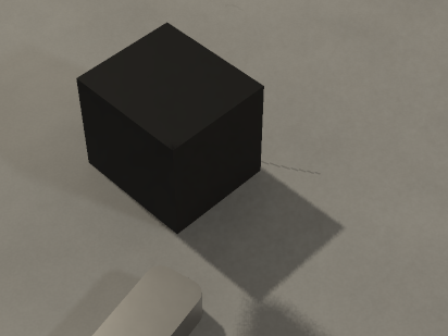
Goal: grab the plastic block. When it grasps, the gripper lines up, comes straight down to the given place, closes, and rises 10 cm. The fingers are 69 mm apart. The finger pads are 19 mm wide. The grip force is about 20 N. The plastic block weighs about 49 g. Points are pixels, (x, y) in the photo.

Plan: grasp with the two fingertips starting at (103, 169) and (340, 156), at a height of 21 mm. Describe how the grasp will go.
It slips out as the fingers close.
